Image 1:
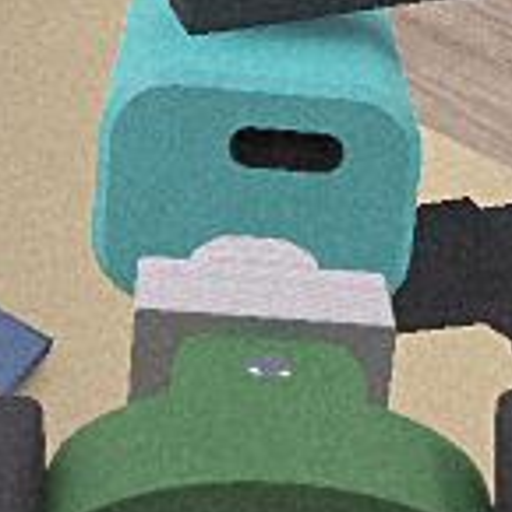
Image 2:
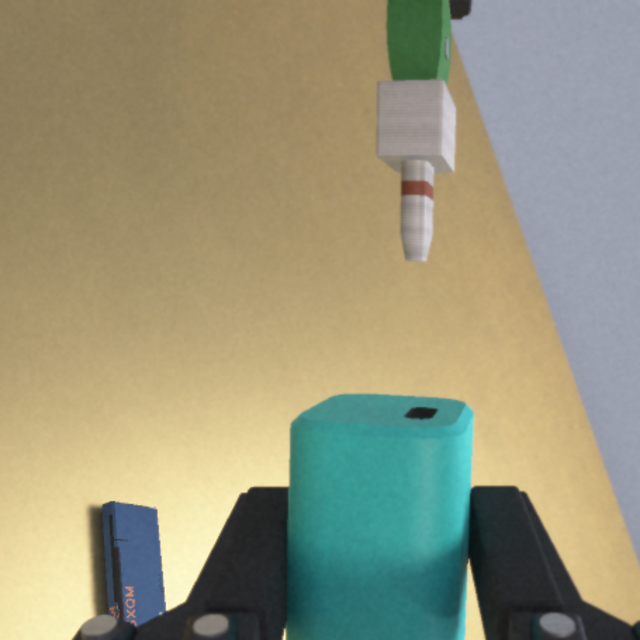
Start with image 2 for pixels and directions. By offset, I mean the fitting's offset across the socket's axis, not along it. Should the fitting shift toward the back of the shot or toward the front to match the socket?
Toward the front
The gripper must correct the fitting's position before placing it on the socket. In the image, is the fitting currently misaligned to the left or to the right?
To the left
